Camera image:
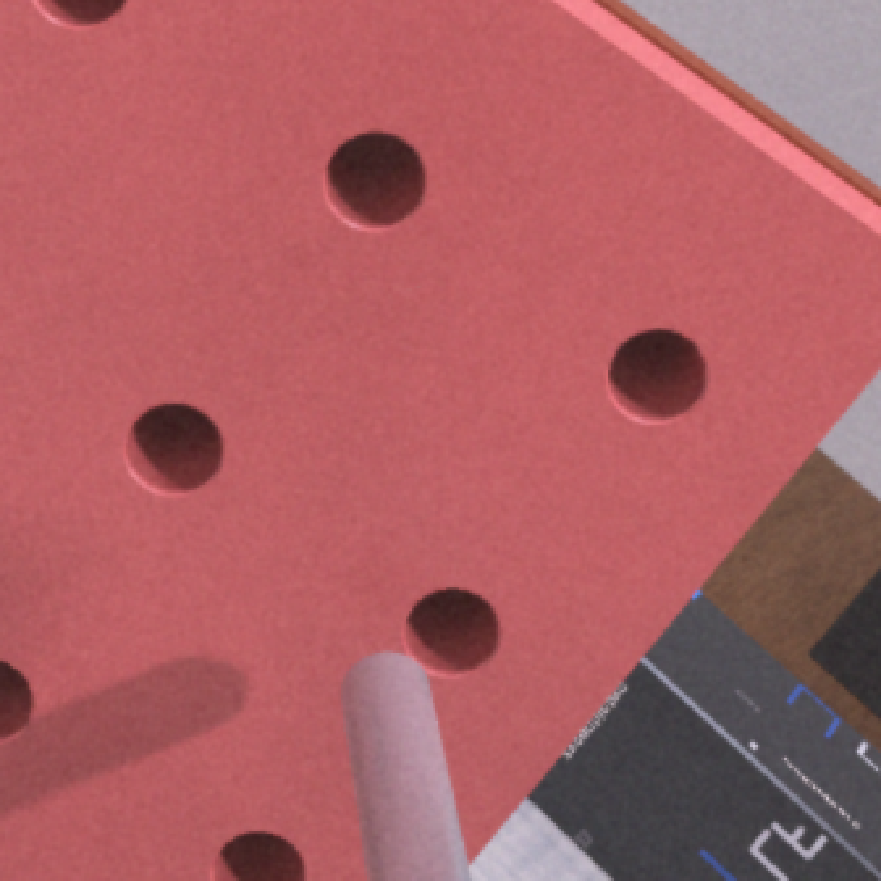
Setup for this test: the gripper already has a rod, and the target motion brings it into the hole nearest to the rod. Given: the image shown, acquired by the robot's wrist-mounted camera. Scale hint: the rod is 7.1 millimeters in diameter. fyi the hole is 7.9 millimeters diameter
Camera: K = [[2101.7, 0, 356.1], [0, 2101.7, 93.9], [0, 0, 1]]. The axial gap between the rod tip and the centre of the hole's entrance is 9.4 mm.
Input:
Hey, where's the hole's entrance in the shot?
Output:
(451, 633)
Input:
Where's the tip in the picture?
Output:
(383, 685)
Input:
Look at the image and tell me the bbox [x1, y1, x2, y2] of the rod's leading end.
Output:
[349, 655, 418, 715]
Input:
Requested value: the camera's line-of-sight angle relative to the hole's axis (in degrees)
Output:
28.2 degrees
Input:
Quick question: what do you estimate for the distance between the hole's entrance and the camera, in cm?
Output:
18.2 cm
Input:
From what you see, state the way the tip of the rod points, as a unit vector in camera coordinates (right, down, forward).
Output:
[-0.09, -0.31, 0.95]
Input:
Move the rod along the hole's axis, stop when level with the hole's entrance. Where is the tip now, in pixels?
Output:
(383, 628)
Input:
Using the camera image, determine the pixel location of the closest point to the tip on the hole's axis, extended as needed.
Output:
(456, 690)
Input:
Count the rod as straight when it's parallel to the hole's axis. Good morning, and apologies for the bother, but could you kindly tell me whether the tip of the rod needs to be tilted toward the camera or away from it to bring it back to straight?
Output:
Away
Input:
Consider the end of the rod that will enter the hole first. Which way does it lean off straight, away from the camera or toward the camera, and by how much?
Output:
Toward the camera, 4.5°
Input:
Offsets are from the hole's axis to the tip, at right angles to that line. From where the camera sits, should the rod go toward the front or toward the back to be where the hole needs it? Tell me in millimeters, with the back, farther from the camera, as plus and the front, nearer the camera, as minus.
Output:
+1 mm
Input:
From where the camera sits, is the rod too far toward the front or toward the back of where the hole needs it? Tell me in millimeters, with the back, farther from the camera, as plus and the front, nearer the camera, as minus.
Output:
-1 mm
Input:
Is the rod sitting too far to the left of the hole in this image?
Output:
Yes
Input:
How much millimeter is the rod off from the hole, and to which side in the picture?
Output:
6 mm to the left
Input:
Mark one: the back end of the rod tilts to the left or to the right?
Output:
right
